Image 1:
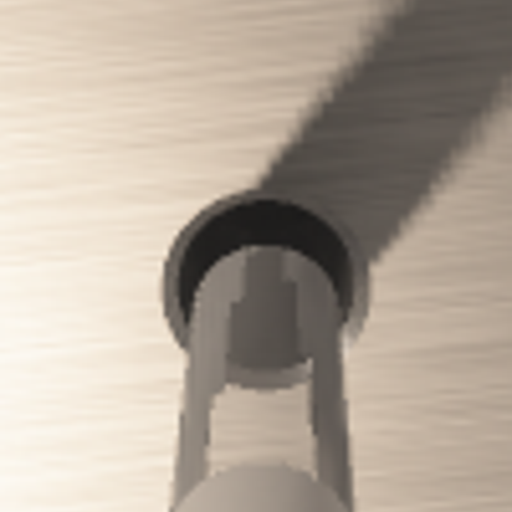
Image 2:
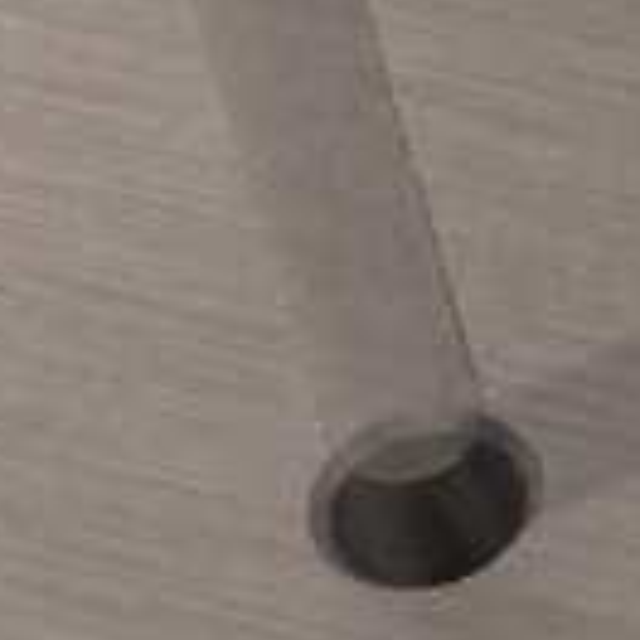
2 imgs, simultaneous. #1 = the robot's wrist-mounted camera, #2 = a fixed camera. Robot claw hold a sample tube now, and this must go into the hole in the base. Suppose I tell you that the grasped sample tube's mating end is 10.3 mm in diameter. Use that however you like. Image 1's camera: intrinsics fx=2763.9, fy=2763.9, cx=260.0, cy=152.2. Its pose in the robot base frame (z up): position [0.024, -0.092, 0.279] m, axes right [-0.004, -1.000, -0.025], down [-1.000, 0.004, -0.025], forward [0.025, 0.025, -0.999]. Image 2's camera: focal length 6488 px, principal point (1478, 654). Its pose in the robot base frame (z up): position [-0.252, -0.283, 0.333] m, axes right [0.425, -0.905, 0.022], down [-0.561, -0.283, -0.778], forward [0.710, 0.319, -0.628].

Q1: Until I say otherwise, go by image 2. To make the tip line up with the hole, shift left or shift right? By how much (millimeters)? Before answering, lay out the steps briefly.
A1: Tip at (406, 425), hole at (425, 498)
Gap along the axis ≈ 7.0 mm
Pushed straight in, it lands at (427, 495)
Its miss has a component of 3.1 px right
Scale that way ≈ 15.82 px/mm
Offset = 3.1 / 15.82 = 0.2 mm
Answer: Left, 0.2 mm

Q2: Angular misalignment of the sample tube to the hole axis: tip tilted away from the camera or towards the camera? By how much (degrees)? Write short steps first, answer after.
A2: If it were straight, the sample tube would be seen about 42° from end-on
It's seen about 42° from end-on
Its tail end leans 42 - 42 = 0°
Answer: 0 deg

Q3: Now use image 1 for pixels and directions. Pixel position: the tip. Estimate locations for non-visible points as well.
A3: (265, 313)

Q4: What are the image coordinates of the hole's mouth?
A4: (266, 290)

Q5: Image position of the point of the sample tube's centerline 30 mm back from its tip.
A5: (263, 454)

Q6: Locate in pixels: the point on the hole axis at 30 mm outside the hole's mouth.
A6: (267, 421)

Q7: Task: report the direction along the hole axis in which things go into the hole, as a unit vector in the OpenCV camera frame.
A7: [0.00, -0.22, 0.98]

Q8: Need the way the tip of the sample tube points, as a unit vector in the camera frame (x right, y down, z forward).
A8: [0.01, -0.22, 0.98]

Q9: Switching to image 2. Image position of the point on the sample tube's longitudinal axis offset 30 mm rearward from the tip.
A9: (306, 102)

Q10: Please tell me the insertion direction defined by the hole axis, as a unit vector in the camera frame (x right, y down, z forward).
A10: [0.06, 0.61, 0.79]

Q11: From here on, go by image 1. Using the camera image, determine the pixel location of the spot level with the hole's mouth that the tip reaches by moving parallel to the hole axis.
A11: (265, 286)
